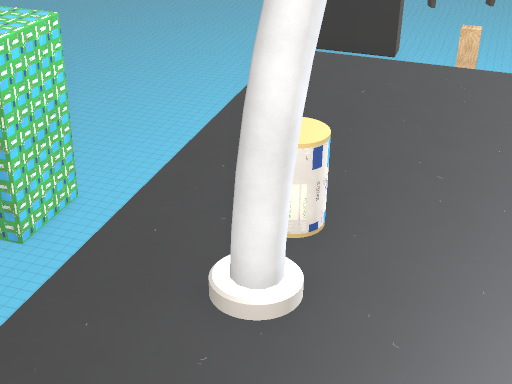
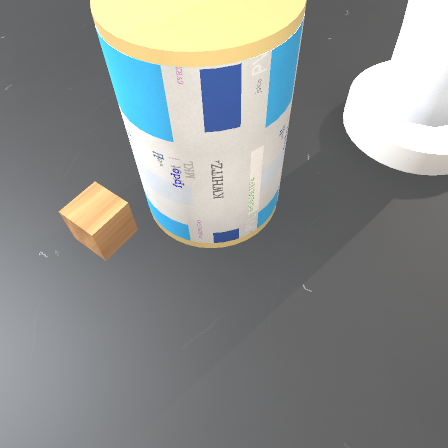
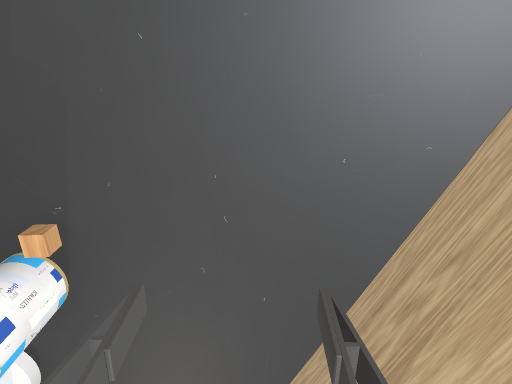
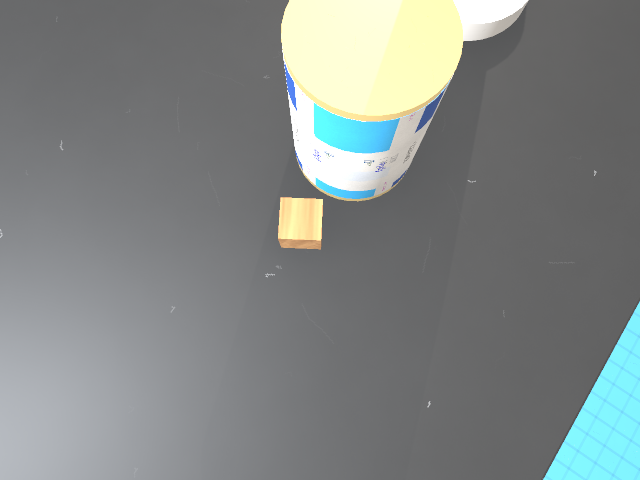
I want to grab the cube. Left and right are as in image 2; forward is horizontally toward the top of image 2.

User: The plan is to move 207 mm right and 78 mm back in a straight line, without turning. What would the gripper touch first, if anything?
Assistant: Nothing
